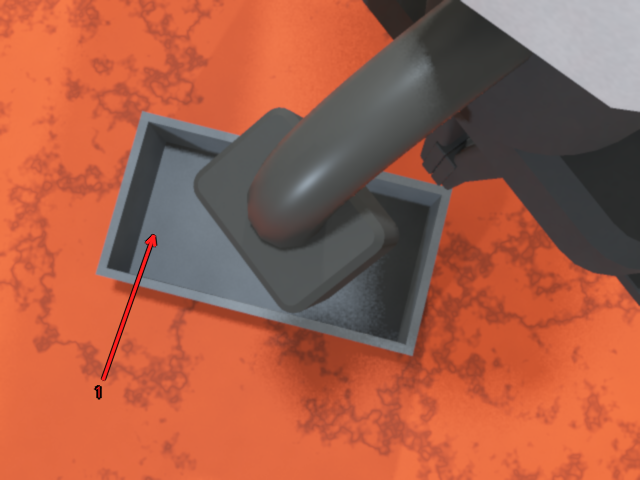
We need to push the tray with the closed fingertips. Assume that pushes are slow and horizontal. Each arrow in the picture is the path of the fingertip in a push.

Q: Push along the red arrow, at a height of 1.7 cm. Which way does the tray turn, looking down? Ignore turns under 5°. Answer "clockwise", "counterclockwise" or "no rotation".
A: clockwise

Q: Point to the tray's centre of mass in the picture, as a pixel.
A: [278, 237]
